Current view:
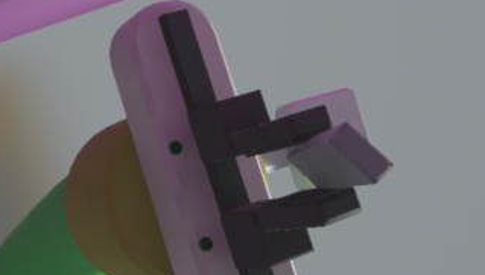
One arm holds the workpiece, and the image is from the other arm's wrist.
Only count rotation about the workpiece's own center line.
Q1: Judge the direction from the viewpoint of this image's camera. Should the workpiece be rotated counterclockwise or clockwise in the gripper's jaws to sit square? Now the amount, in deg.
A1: Clockwise, 28°
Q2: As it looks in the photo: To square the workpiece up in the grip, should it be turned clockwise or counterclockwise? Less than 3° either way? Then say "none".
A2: Clockwise
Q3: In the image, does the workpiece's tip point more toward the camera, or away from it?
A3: Toward
